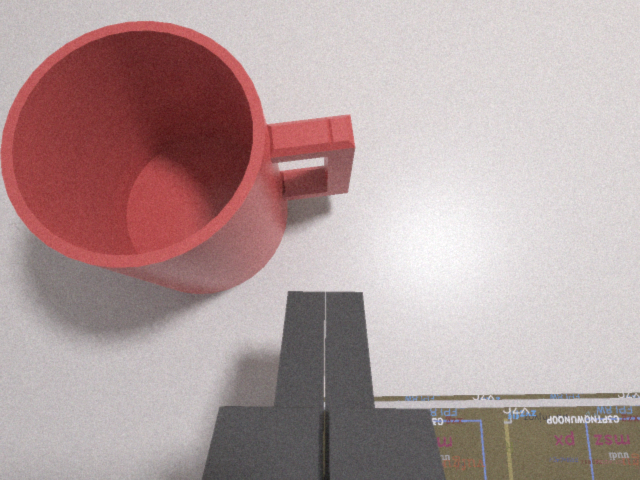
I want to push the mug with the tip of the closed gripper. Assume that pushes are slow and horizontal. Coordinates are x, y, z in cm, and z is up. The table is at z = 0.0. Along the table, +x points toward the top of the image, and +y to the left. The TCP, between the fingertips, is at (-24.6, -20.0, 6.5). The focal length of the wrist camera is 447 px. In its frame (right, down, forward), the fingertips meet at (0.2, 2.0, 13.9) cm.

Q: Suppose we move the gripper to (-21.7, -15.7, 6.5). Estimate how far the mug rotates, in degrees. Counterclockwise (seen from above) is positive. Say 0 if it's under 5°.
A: -18
